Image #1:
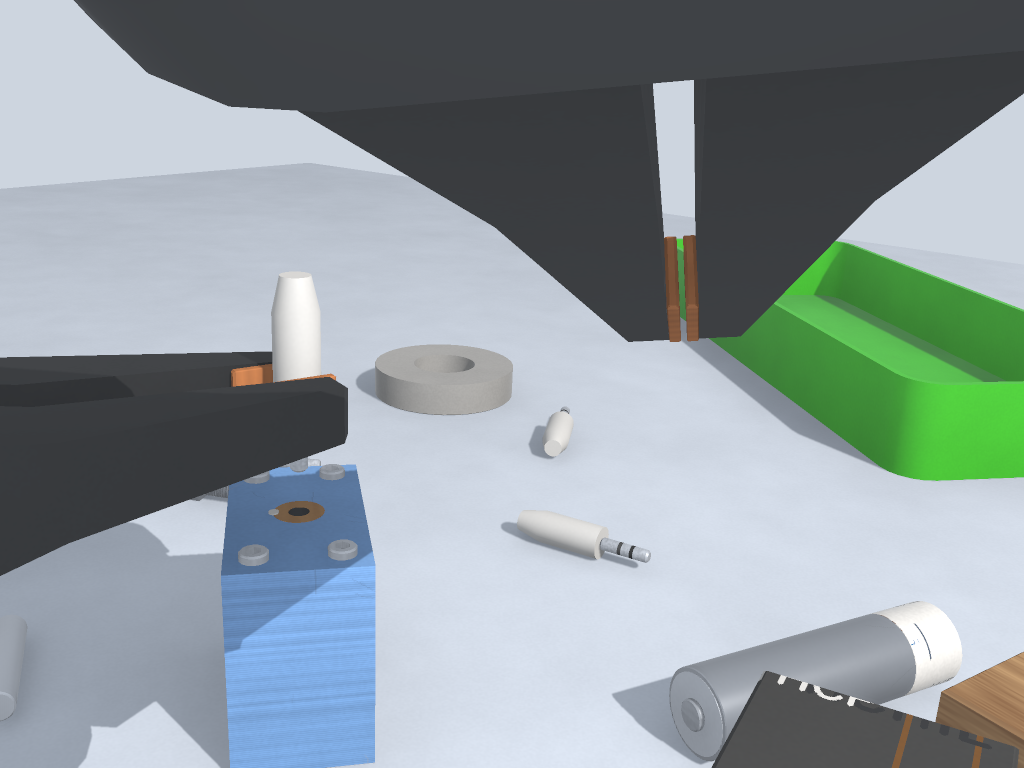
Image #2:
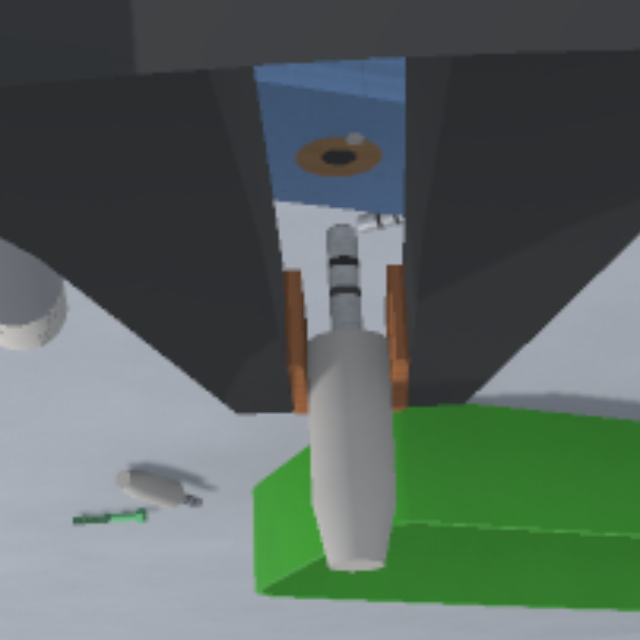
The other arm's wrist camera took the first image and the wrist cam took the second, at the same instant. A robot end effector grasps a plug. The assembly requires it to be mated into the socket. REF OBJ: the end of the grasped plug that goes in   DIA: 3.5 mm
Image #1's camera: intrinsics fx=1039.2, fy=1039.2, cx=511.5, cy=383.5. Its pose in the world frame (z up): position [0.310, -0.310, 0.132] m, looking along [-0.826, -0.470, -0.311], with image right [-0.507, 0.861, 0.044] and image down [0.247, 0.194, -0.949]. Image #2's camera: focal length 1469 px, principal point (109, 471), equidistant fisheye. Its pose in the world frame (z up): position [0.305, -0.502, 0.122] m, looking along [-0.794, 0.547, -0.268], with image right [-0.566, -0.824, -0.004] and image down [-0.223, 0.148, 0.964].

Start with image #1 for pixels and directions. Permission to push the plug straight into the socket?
Yes. It's lined up and straight, so guide it straight in.
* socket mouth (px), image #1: (299, 511)
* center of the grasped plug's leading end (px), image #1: (299, 469)
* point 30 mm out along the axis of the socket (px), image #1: (295, 367)
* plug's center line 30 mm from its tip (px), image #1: (296, 321)
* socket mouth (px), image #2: (338, 157)
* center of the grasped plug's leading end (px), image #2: (341, 228)
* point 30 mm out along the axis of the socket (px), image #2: (352, 403)
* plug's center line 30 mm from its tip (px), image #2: (353, 484)
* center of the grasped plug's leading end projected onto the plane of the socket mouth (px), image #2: (336, 157)
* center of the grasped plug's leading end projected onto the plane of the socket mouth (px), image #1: (300, 512)
